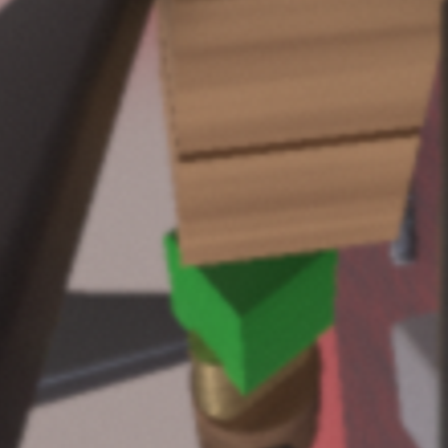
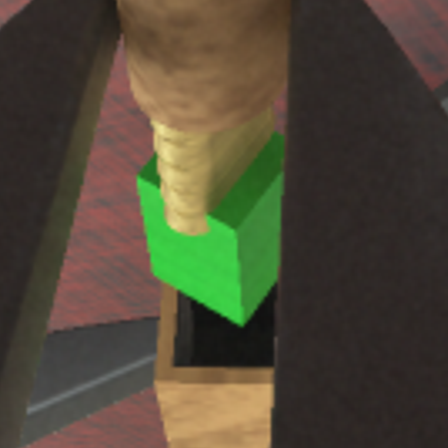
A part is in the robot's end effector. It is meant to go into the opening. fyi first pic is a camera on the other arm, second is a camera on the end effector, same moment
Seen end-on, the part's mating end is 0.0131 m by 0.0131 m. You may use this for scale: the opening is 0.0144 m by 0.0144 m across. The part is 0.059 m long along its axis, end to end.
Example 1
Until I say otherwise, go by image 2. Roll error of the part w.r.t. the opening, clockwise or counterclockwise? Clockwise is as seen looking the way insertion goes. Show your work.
Across its tip, its midline runs from (187, 239) to (270, 286)
Matched to the opening, that would run from (177, 262) to (279, 263)
So it's rolled about 31° clockwise
Answer: clockwise
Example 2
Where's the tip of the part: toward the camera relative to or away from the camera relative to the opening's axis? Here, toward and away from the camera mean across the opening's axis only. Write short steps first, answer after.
Image 2: tip at (228, 262), opening at (234, 313)
Image 1: tip at (250, 240), opening at (275, 157)
Let g be the gap along the axis, d the offset away from image 2's camera, and s the offset to the right in image 2
s ≈ -0.1 mm
In image 2 it looks 6.1 mm out along the axis: 0.44 g + 0.9 d = 6.1
In image 1 it looks 8.8 mm out along the axis: 0.47 g - 0.06 d - 0.88 s = 8.8
Solving: g = 18.3 mm, d = -2.2 mm
Answer: toward
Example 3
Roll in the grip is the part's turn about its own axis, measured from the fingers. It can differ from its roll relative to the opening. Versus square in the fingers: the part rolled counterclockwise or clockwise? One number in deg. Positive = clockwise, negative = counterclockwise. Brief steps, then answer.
Across its tip, its midline runs from (187, 239) to (270, 286)
Square in the fingers, that would run from (177, 262) to (279, 263)
So it's rolled about 31° clockwise
Answer: 31
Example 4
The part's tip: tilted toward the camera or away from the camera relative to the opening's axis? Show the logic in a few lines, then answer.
If it were straight, the part would be seen about 28° from end-on
It's seen about 30° from end-on
Its tail end leans 30 - 28 = 2° away from the camera, so its tip points toward the camera
Answer: toward
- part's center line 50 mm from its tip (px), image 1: (257, 401)
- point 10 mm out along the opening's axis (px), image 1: (272, 204)
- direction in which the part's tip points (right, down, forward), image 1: [0.06, -0.53, -0.85]
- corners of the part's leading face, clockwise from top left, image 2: (215, 203), (298, 248), (242, 325), (157, 276)
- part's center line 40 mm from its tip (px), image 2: (210, 55)
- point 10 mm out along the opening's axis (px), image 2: (231, 278)
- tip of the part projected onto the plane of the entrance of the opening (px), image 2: (234, 327)
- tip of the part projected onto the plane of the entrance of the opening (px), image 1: (253, 158)
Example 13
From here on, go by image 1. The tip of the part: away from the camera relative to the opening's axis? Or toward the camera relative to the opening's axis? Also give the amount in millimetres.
toward, 0.3 mm
